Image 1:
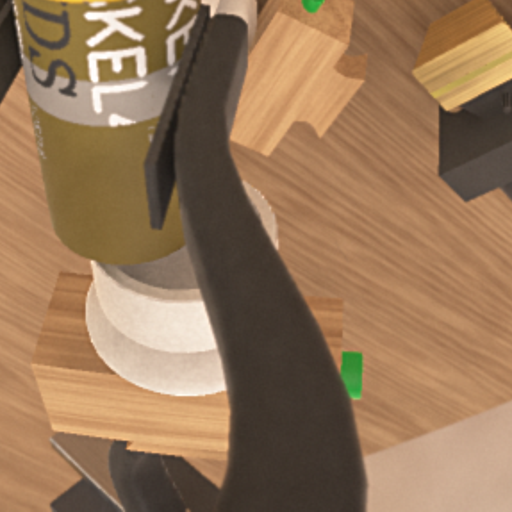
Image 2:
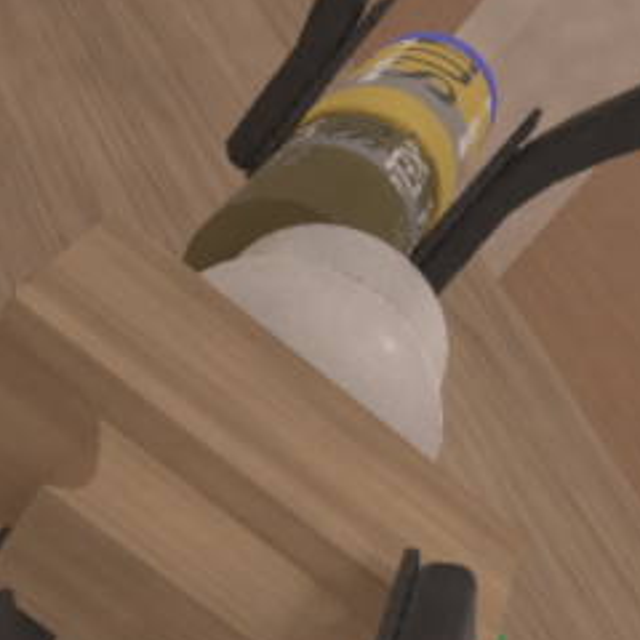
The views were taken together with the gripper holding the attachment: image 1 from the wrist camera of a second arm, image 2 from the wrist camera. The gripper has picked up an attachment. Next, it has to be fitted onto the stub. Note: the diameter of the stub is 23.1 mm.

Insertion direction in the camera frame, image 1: [0.09, -0.83, -0.55]
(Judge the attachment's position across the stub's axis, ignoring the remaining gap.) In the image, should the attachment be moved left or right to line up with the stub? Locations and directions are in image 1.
Left
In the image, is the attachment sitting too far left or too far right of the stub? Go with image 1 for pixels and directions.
Right
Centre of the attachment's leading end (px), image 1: (182, 227)
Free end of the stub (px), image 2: (274, 294)
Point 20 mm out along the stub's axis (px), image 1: (140, 297)
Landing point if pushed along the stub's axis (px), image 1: (181, 216)
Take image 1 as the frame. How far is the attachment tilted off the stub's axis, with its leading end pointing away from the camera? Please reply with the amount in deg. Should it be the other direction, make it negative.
-2
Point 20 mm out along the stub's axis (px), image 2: (222, 364)
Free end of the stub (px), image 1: (128, 206)
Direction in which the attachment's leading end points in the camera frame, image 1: [0.10, -0.81, -0.57]
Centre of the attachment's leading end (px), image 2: (327, 339)
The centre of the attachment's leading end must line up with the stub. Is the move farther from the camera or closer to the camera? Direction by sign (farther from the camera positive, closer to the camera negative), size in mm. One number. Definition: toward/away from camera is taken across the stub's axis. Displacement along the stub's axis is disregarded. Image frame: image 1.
2.9
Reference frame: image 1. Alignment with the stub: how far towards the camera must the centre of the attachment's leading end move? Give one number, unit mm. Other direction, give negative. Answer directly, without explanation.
-2.9
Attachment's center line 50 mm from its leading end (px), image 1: (198, 412)
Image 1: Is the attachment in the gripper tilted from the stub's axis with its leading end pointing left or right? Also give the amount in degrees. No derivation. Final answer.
0 deg
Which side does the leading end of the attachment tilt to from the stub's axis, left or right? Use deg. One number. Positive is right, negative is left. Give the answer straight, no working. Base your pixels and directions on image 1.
0
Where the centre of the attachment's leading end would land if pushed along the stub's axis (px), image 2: (332, 331)
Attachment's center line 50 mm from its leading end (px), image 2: (177, 584)
